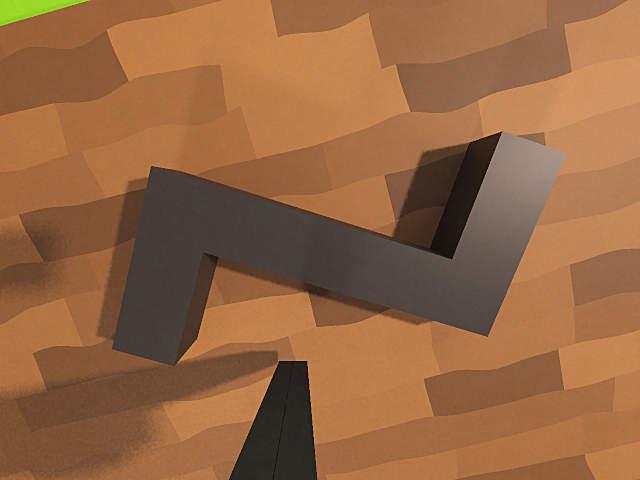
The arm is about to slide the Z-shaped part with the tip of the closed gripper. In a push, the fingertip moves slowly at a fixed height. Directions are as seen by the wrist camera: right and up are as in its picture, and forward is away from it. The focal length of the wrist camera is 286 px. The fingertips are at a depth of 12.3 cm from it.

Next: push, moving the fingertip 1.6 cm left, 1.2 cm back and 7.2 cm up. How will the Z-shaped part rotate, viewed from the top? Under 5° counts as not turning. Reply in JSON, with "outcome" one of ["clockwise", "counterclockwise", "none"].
{"outcome": "clockwise"}
